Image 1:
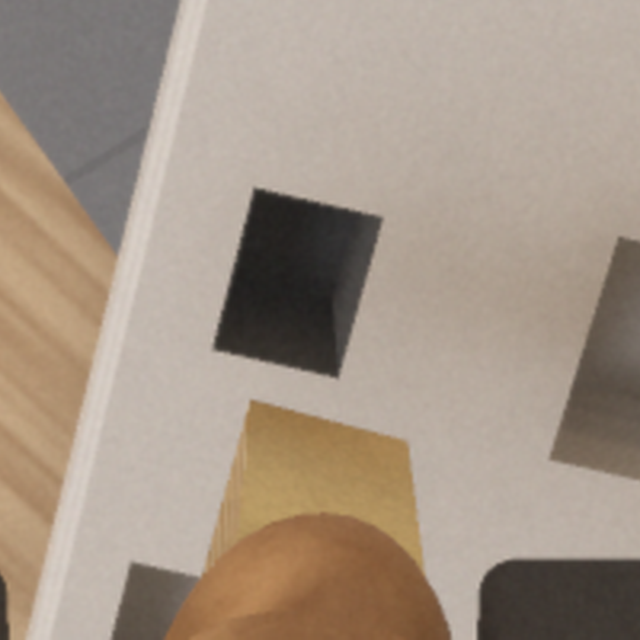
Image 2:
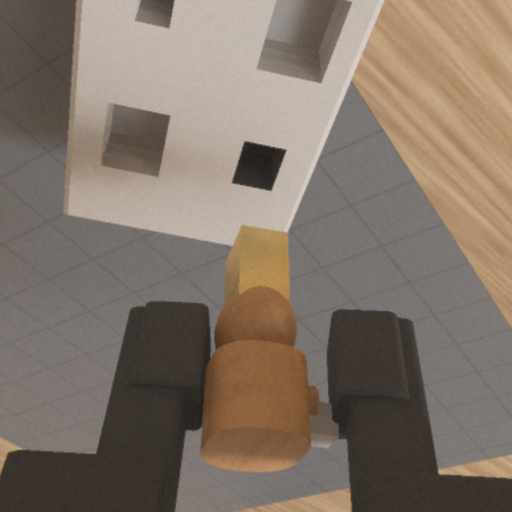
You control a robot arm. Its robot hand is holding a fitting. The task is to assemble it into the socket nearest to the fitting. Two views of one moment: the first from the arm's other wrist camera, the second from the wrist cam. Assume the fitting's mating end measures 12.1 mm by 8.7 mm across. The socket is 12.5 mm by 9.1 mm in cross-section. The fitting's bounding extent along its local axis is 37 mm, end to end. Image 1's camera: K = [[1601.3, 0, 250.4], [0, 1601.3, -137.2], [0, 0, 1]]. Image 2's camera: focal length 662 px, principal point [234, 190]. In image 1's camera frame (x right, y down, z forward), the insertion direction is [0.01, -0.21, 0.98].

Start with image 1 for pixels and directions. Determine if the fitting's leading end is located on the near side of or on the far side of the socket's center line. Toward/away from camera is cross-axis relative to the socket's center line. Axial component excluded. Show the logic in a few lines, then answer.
Image 1: tip at [300, 517], socket at [296, 284]
Image 2: tip at [255, 246], socket at [258, 166]
Let g be the gap along the axis, d the offset away from image 1's camera, and s the offset to the right in image 1
s ≈ -0.2 mm
In image 1 it looks 12.2 mm out along the axis: 0.45 g + 0.89 d = 12.2
In image 2 it looks 14.8 mm out along the axis: 0.67 g - 0.75 d + 0.04 s = 14.8
Solving: g = 23.9 mm, d = 1.6 mm
So: Far side
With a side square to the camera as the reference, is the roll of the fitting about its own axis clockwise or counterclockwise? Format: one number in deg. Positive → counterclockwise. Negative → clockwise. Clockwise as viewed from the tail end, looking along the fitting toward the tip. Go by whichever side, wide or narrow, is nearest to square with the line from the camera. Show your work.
Across its tip, its midline runs from [226, 497] to [374, 536]
Square to the camera, that would run from [223, 515] to [376, 519]
So it's rolled about 14° clockwise
So: -14
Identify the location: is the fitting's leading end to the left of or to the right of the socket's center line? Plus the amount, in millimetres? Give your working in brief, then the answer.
Tip at [300, 517], socket at [296, 284]
Gap along the axis ≈ 24.0 mm
Pushed straight in, it lands at [294, 305]
Its miss has a component of 3.2 px left
Scale that way ≈ 14.53 px/mm
Offset = 3.2 / 14.53 = 0.2 mm
So: 0.2 mm left
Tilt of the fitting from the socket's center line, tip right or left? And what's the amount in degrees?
1° right
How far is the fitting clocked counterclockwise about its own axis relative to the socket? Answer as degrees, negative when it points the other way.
-1
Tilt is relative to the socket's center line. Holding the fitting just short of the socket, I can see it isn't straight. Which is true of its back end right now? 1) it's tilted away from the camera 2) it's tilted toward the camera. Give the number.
2
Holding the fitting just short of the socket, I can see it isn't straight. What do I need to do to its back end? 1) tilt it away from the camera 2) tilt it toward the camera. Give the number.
1
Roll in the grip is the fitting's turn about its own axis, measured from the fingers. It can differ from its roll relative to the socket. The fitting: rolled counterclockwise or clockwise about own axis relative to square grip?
Clockwise
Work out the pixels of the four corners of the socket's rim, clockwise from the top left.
[253, 186], [383, 217], [338, 379], [211, 350]
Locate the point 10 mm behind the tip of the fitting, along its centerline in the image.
[298, 624]
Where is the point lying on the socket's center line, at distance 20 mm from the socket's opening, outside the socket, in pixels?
[302, 448]
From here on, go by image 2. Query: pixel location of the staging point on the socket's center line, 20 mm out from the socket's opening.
[255, 236]
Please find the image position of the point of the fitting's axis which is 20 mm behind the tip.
[255, 344]
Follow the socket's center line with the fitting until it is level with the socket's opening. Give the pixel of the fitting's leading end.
[259, 161]
